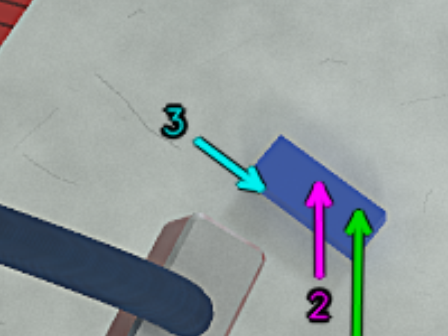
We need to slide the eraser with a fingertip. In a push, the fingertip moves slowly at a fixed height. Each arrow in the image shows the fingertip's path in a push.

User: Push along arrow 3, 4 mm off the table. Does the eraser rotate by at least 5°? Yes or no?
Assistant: Yes
